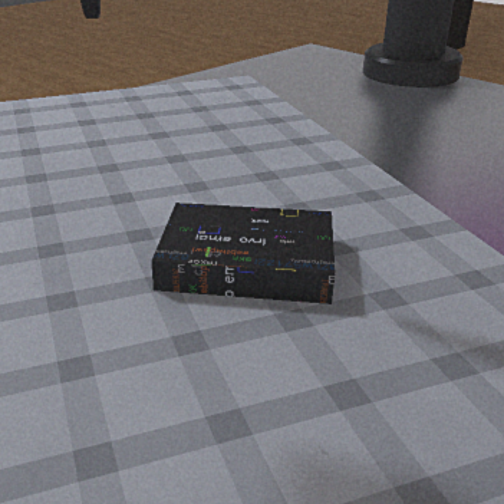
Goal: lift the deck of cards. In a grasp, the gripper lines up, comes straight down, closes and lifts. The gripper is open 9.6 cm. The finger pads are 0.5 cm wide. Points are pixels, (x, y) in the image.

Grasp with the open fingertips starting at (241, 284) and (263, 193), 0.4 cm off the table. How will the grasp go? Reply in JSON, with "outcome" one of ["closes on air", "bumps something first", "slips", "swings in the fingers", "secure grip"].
{"outcome": "bumps something first"}
